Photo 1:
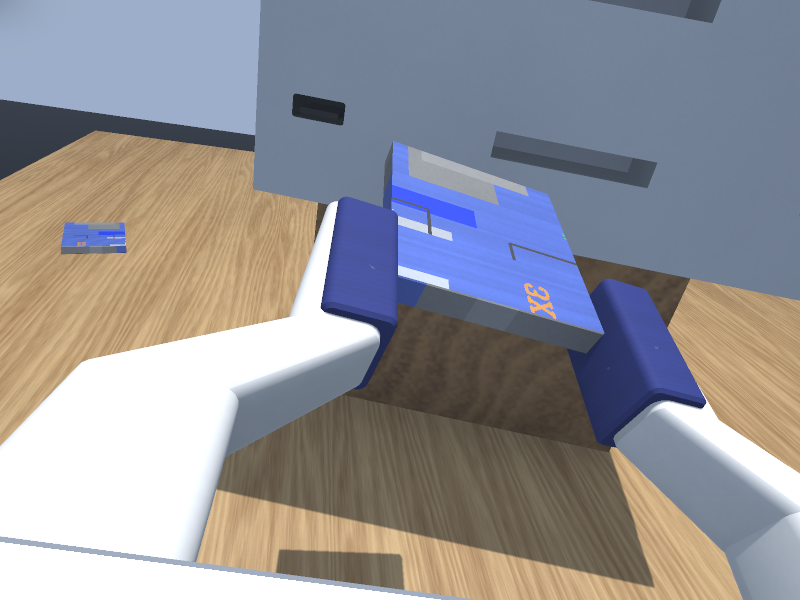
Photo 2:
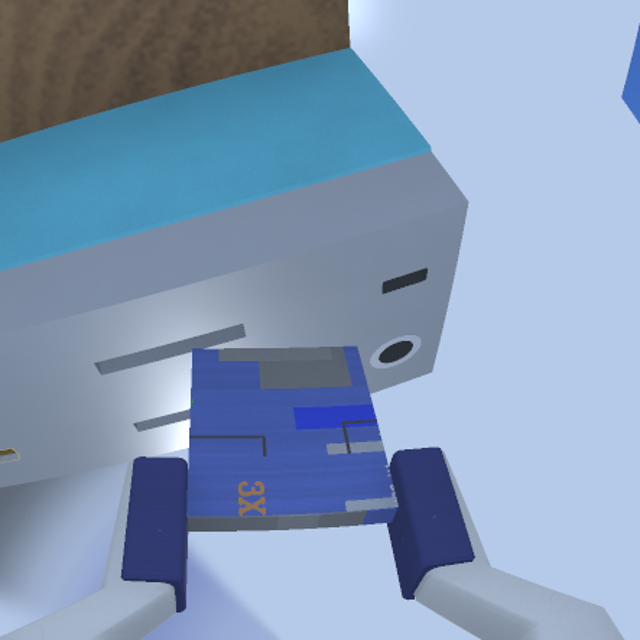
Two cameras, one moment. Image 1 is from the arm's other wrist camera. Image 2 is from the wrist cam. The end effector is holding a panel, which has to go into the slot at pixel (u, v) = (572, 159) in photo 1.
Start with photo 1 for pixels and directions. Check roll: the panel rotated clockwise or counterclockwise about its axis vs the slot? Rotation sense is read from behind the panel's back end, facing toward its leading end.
clockwise
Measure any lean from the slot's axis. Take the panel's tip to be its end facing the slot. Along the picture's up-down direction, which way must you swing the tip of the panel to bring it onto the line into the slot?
Downward
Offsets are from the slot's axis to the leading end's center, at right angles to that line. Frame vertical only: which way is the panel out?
Toward the bottom
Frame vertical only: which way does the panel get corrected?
Toward the top
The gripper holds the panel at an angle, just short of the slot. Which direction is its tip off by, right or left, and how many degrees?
Left, 7 degrees
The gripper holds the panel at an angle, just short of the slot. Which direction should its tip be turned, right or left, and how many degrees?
Right, 7 degrees
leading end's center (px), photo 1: (468, 178)
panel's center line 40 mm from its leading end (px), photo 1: (492, 301)
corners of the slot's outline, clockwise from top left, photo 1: (496, 131), (657, 162), (647, 188), (490, 157)
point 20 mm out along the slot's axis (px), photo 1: (590, 179)
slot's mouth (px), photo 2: (170, 350)
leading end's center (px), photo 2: (275, 355)
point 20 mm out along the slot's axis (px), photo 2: (185, 421)
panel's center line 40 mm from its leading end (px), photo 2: (291, 506)
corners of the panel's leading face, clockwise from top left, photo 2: (192, 347), (357, 345), (353, 361), (193, 364)
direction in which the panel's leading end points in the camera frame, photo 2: [0.00, -0.49, 0.87]
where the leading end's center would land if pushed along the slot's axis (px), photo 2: (259, 310)
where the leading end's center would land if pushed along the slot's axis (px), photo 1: (468, 166)
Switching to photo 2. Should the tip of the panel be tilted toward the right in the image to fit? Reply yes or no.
no
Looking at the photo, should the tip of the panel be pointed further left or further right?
It should be pointed further left.
